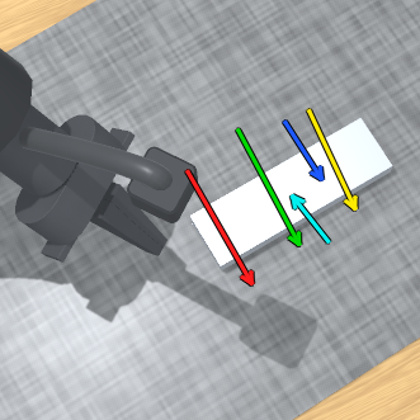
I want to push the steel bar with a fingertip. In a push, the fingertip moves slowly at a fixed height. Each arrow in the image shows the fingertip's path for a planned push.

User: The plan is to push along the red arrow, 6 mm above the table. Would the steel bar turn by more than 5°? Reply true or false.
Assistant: true
